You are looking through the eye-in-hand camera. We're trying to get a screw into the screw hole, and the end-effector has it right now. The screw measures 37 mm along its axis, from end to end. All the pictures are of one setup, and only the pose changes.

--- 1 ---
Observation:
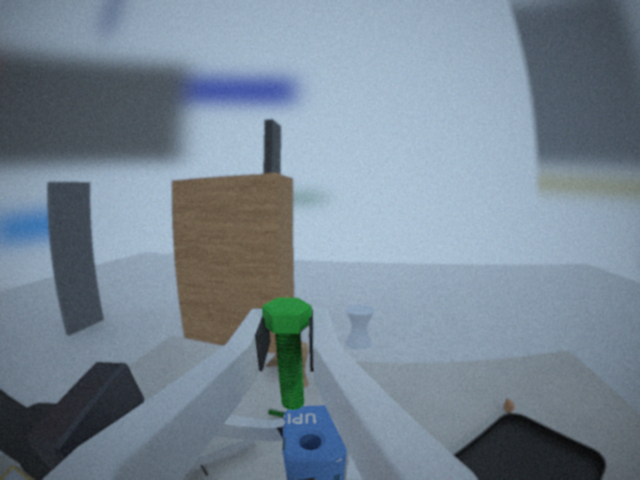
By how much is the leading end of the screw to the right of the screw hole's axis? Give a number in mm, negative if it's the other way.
-5
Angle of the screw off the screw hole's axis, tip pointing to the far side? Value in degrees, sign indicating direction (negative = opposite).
-2.6
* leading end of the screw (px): (293, 403)
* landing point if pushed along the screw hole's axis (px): (296, 441)
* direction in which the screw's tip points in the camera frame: [0.01, 0.99, 0.16]

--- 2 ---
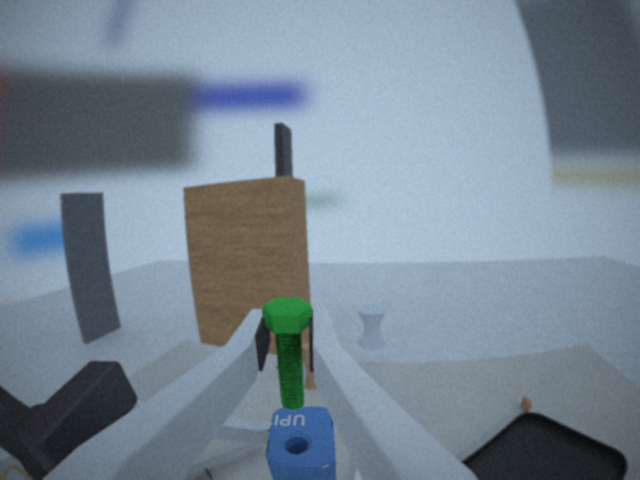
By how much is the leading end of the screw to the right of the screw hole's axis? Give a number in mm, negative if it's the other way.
1
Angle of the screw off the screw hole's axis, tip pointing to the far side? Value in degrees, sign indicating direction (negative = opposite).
-1.5
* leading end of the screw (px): (293, 403)
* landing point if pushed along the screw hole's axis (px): (297, 433)
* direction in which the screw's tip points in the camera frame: [0.01, 0.99, 0.16]

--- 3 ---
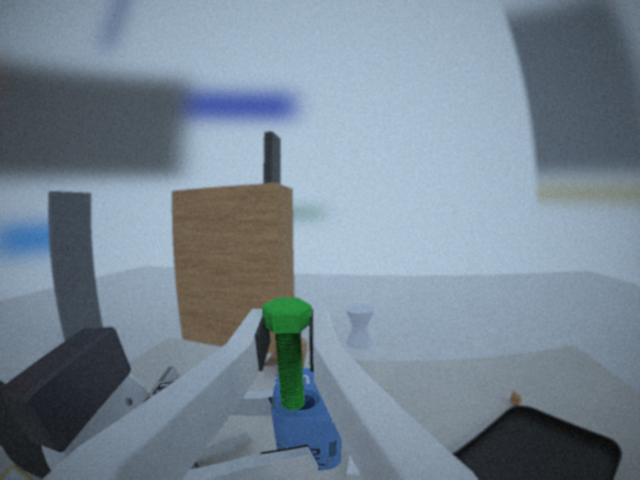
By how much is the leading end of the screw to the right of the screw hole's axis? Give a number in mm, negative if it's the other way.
-3
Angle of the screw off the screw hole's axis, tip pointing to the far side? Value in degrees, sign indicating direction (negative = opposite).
0.0
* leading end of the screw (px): (293, 403)
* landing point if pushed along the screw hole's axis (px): (293, 404)
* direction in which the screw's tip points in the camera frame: [0.01, 0.99, 0.15]

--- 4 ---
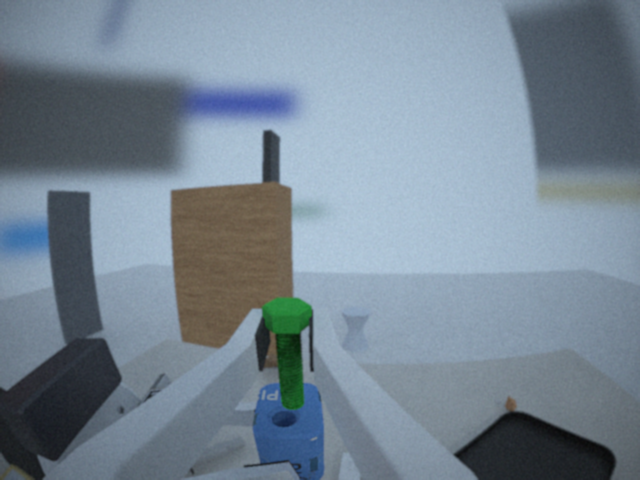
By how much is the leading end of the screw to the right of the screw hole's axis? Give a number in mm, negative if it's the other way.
4
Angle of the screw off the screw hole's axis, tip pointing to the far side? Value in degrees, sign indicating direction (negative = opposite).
0.0
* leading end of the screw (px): (293, 403)
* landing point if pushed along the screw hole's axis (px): (294, 415)
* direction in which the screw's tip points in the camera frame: [0.01, 0.99, 0.16]

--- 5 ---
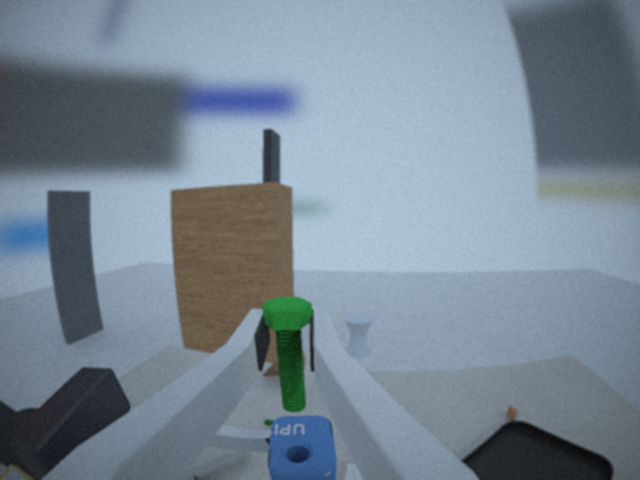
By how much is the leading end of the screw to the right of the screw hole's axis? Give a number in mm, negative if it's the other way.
0
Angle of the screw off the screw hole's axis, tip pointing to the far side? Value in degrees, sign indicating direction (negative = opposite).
-5.2
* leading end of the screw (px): (294, 406)
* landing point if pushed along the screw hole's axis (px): (297, 444)
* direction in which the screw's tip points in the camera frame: [0.03, 1.00, 0.08]

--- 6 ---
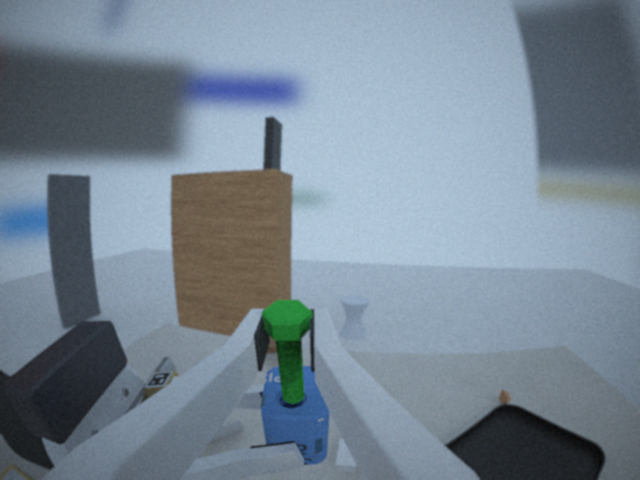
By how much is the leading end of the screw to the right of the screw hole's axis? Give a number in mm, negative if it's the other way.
1
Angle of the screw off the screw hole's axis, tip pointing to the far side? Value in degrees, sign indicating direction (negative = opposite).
7.4
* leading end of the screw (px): (293, 395)
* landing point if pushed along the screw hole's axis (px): (293, 400)
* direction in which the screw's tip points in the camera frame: [0.00, 0.95, 0.32]

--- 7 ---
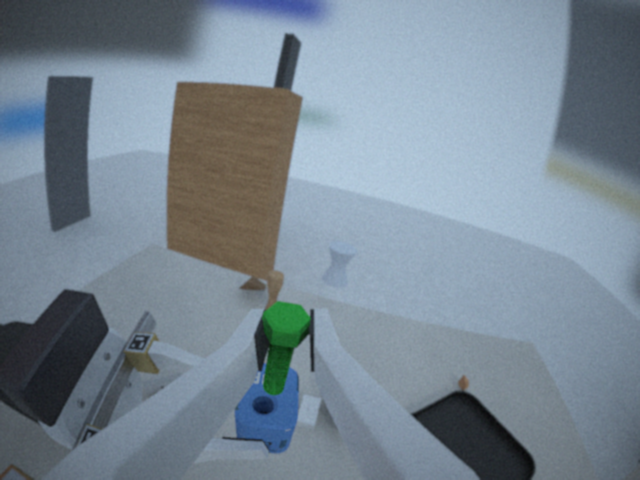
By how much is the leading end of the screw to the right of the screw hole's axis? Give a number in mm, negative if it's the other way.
3
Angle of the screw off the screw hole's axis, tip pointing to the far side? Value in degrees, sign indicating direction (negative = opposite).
-0.9
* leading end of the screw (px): (273, 387)
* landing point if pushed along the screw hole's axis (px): (271, 400)
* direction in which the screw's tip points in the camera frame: [-0.22, 0.87, 0.44]

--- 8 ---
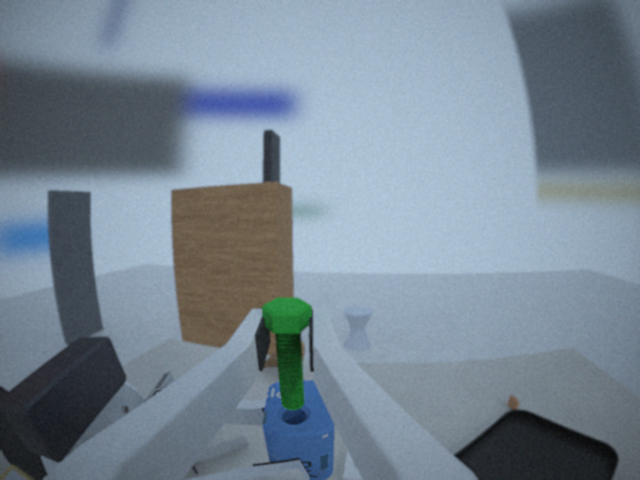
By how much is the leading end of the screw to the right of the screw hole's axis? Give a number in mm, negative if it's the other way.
0
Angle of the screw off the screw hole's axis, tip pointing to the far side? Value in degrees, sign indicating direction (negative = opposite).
0.0
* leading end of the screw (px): (293, 403)
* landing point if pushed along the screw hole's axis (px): (293, 413)
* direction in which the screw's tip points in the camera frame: [0.01, 0.99, 0.16]
